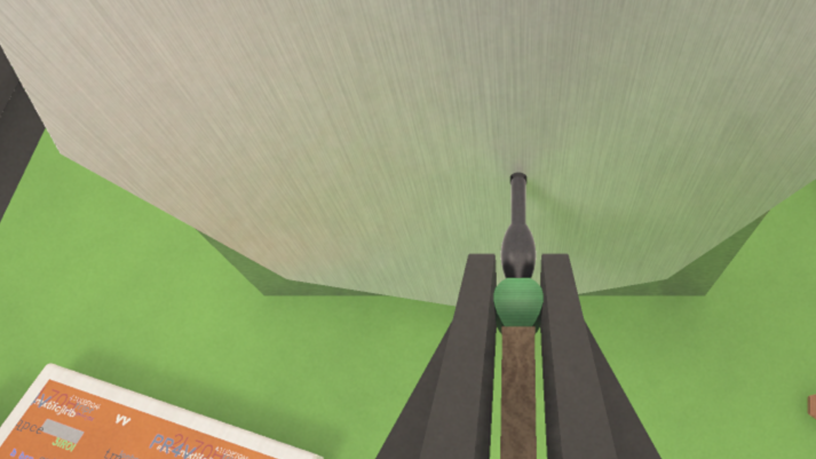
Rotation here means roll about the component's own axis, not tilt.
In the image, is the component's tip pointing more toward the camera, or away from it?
Away

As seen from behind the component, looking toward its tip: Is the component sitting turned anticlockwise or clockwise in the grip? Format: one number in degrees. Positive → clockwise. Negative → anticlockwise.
0.0
